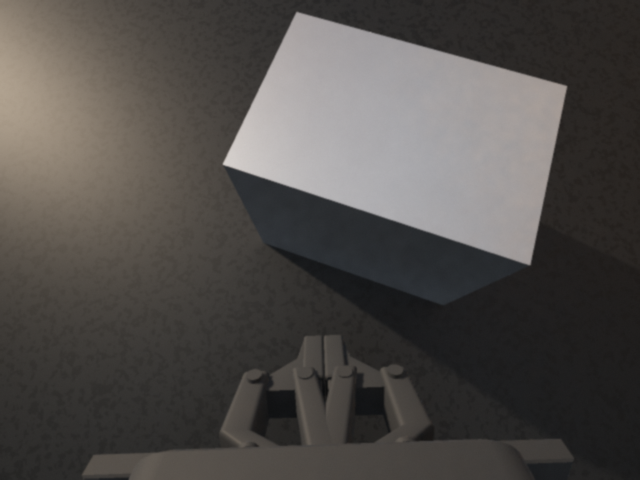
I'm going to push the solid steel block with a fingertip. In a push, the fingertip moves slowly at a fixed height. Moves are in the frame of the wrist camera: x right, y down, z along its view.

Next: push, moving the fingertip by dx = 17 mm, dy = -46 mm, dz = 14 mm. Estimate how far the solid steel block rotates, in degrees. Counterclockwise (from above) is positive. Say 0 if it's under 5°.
0

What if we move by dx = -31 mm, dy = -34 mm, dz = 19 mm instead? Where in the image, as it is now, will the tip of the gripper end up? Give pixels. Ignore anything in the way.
(247, 253)

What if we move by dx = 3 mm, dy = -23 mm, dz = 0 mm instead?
(331, 287)
